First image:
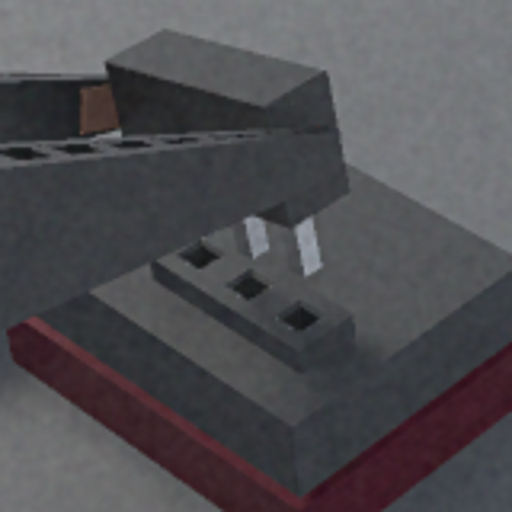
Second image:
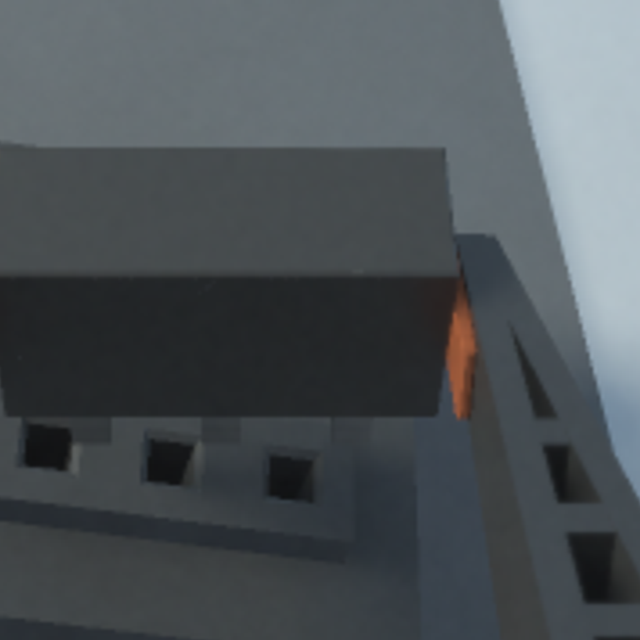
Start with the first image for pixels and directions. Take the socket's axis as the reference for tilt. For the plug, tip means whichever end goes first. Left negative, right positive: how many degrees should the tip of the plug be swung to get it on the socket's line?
-5°
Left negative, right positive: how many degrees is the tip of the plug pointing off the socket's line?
5°
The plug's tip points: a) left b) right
b
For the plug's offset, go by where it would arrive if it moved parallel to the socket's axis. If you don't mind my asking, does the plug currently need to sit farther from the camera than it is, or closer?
farther
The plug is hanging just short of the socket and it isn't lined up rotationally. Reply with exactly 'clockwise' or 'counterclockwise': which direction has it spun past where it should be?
counterclockwise
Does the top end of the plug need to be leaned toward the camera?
Yes
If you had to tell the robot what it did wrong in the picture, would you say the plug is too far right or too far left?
I'd say it's too far right.
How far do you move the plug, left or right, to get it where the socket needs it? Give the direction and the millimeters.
1 mm left
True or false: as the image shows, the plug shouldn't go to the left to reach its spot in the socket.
False
